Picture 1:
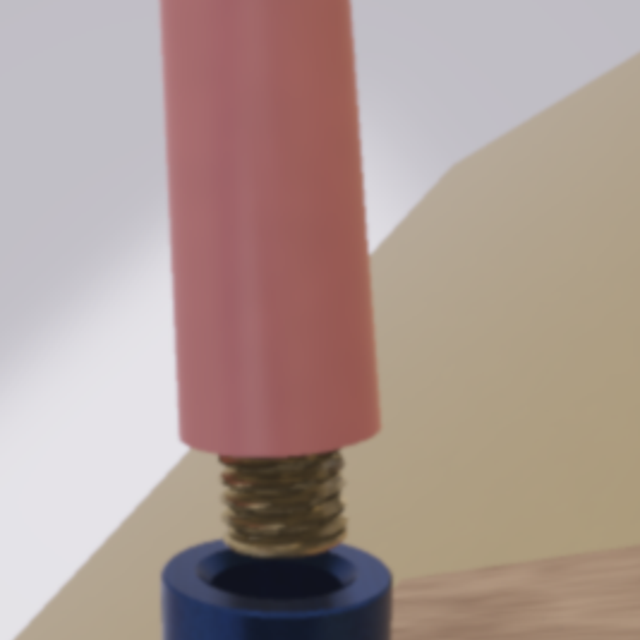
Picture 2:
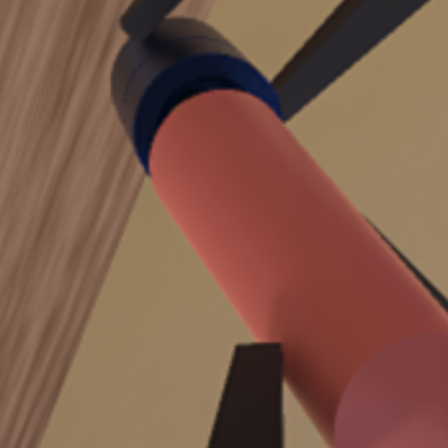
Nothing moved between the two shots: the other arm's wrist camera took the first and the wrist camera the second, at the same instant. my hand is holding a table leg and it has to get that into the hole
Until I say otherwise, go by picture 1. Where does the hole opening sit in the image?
[276, 570]

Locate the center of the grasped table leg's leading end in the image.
[285, 538]

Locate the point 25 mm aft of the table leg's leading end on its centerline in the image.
[274, 340]

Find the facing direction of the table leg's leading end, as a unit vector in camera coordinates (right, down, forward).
[0.07, 0.98, 0.19]

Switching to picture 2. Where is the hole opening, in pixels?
[208, 127]

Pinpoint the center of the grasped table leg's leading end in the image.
[201, 135]

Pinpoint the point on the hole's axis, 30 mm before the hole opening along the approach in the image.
[241, 173]

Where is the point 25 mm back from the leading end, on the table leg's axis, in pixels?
[235, 179]

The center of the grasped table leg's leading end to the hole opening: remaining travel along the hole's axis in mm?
3.5 mm

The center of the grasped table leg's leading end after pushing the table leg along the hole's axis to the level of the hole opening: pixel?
[198, 130]

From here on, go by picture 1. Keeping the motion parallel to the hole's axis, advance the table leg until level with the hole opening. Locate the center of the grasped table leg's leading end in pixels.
[285, 565]

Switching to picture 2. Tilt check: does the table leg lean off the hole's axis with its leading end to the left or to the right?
left

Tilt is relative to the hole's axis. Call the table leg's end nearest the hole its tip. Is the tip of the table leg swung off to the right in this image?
No.

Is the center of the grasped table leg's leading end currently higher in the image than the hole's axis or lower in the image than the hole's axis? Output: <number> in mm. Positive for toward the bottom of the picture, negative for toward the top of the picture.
0.3

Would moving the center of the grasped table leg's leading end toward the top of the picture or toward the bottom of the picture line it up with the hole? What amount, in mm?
0.3 mm up

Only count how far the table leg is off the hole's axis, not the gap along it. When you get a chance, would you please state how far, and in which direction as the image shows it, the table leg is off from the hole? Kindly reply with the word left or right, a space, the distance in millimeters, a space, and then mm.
left 2.0 mm

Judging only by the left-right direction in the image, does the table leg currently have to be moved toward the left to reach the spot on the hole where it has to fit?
No

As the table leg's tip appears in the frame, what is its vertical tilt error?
Tip tilted up

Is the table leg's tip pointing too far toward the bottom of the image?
No
